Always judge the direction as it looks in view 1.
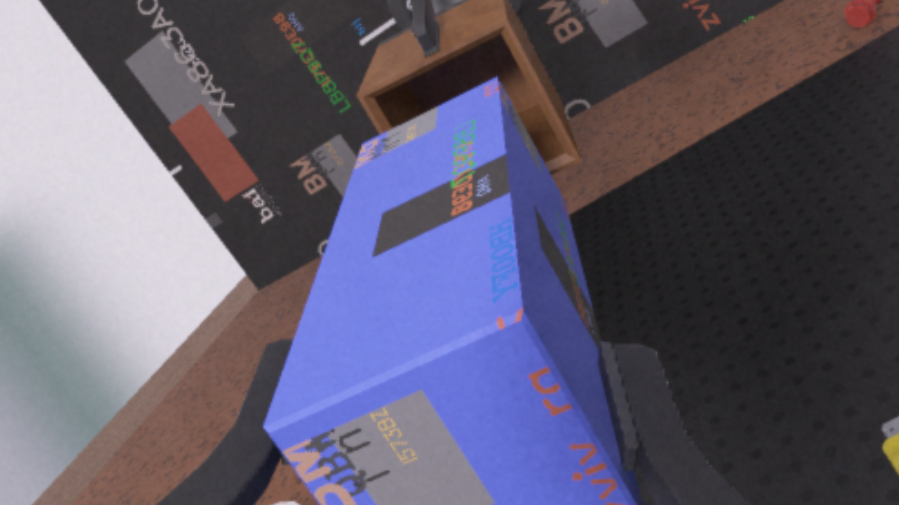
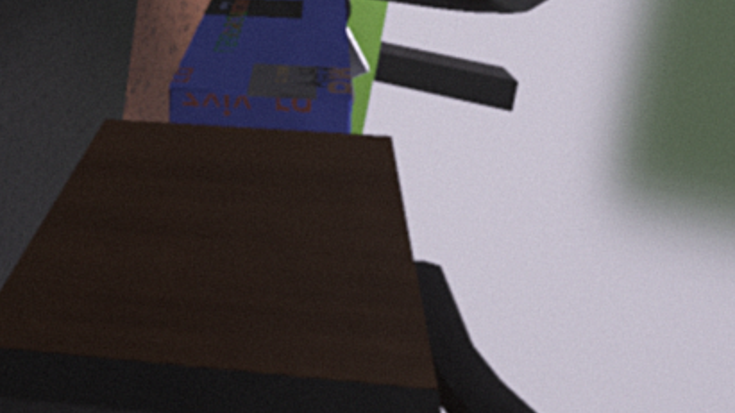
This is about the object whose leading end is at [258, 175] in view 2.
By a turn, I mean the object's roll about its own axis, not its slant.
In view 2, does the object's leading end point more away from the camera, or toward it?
Toward
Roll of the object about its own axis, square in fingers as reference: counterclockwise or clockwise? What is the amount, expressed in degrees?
Counterclockwise, 29°
